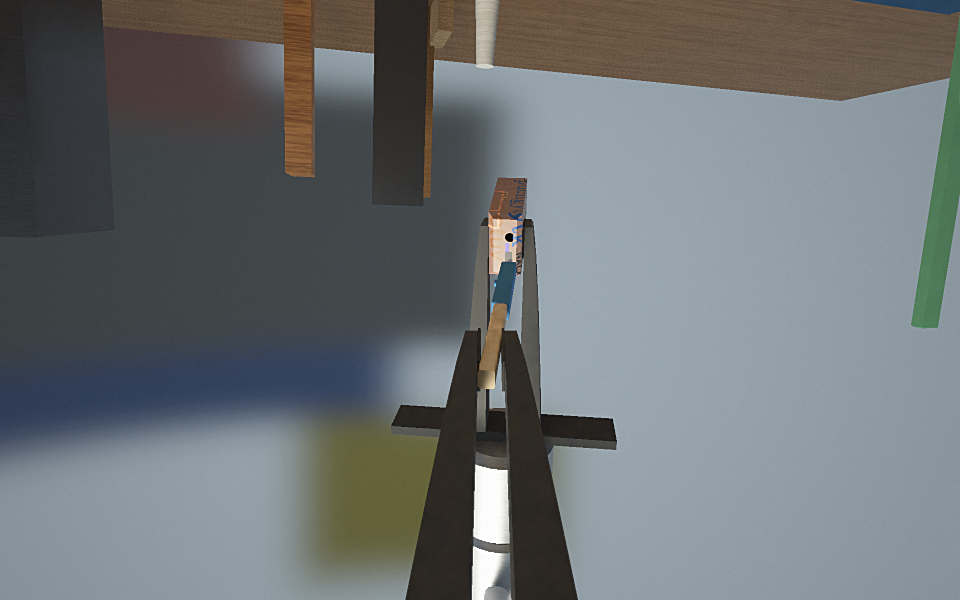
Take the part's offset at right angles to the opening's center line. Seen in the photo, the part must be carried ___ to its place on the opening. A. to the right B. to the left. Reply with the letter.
B
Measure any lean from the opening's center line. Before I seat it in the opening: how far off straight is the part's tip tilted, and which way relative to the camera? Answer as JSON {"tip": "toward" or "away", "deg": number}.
{"tip": "away", "deg": 8}
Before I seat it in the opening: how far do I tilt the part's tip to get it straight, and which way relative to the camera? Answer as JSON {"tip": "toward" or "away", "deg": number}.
{"tip": "toward", "deg": 8}
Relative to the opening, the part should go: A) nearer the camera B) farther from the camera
A
